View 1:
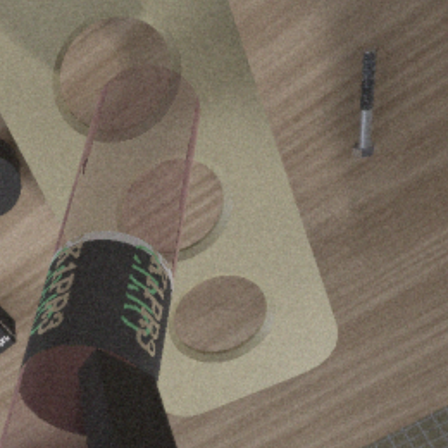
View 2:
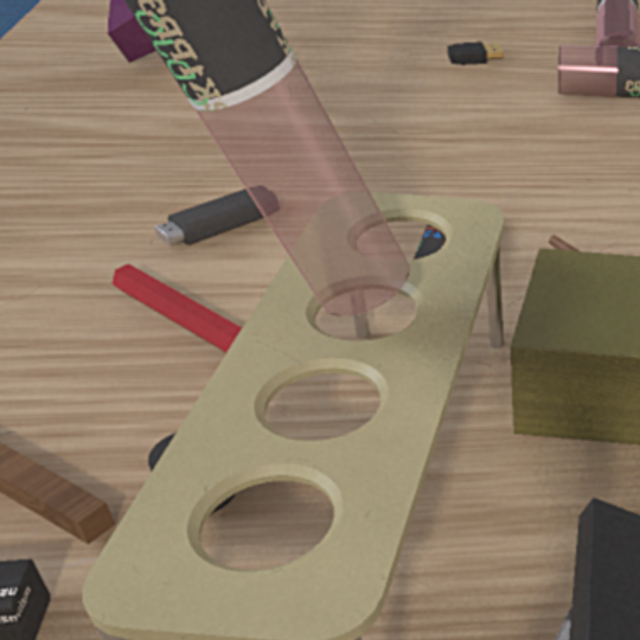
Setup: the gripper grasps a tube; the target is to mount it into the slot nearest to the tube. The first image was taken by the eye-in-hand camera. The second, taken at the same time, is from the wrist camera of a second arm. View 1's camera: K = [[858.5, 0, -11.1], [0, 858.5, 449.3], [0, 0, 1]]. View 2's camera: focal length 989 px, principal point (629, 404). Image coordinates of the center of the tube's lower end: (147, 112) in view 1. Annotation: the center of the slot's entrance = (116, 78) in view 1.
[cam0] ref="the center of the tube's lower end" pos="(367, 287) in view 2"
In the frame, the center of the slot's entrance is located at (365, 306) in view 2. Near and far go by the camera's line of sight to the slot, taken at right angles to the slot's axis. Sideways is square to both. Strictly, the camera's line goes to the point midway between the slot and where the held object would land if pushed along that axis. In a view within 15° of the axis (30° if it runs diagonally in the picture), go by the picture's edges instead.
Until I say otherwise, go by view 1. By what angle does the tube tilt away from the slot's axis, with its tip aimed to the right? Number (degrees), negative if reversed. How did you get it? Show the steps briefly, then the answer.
Tip at (147, 112)
50 mm back along its center line: (117, 249)
If it were straight, that would be at (185, 202)
The difference has a component of 81.5 px to the left
At about 5.17 px/mm, that's 81.5 / 5.17 = 15.8 mm
Its tail end leans asin(15.8 / 50) = 18° that way, so its tip points to the right
=> +18

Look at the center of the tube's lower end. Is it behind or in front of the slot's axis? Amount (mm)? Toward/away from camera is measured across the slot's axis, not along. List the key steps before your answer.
View 1: tip at (147, 112), slot at (116, 78)
View 2: tip at (367, 287), slot at (365, 306)
Let g be the gap along the axis, d the offset away from view 1's camera, and s the offset to the right in view 1
s ≈ 4.0 mm
In view 1 it looks 9.9 mm out along the axis: 0.32 g + 0.95 d - 0.02 s = 9.9
In view 2 it looks 5.0 mm out along the axis: 0.83 g - 0.51 d - 0.21 s = 5.0
Solving: g = 11.2 mm, d = 6.7 mm
=> 6.7 mm behind

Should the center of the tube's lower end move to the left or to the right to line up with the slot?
Left

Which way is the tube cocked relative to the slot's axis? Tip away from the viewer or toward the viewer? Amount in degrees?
6 degrees toward

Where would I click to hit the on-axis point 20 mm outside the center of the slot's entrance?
(126, 107)

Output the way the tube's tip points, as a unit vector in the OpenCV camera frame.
[0.23, -0.79, 0.57]

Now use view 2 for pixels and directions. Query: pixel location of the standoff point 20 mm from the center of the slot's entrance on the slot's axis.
(355, 242)

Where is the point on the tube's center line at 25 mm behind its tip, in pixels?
(320, 208)

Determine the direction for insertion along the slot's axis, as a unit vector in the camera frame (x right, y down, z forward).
[-0.04, 0.77, 0.64]

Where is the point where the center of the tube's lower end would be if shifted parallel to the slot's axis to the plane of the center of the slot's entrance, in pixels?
(372, 322)

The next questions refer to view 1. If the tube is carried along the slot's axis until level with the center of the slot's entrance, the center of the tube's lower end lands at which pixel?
(141, 96)
